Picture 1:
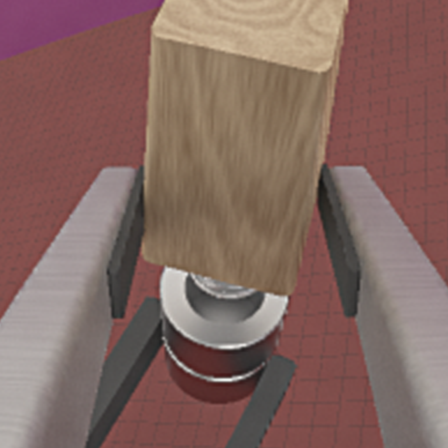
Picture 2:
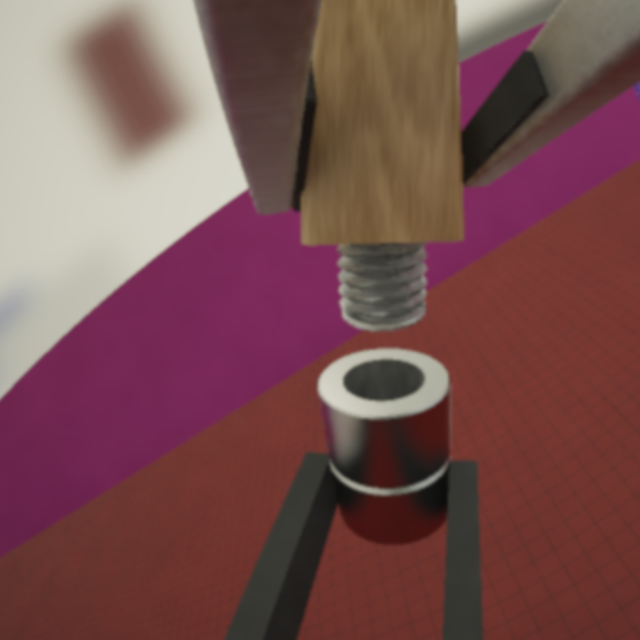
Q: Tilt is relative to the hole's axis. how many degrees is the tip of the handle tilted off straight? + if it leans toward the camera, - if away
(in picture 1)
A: -2°
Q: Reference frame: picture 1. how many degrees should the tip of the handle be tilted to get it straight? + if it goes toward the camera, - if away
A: +2°
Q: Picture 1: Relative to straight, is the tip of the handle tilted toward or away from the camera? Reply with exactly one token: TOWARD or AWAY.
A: AWAY
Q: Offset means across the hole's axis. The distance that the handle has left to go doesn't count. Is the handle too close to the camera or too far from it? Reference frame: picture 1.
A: Too close
